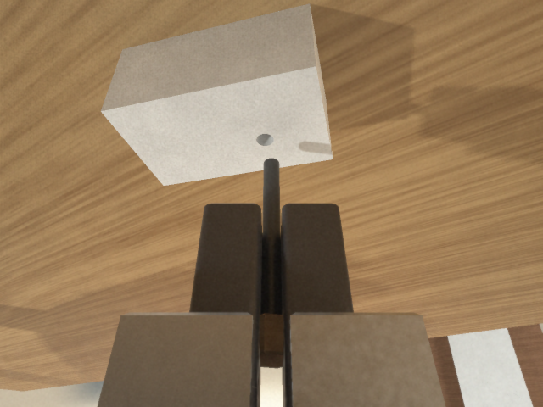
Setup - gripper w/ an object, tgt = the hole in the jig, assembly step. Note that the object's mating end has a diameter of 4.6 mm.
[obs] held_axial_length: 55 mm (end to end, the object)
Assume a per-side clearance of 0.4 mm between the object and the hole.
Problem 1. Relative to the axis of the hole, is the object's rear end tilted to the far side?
No

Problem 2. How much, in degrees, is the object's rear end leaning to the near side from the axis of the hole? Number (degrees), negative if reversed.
6
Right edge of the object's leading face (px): (279, 163)
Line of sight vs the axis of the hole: 47°
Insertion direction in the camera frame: [0.00, -0.84, 0.54]
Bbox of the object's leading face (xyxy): [263, 158, 279, 169]
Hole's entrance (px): (265, 139)
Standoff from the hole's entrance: 9 mm
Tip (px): (271, 163)
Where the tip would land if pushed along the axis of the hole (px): (271, 140)
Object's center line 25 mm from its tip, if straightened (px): (271, 239)
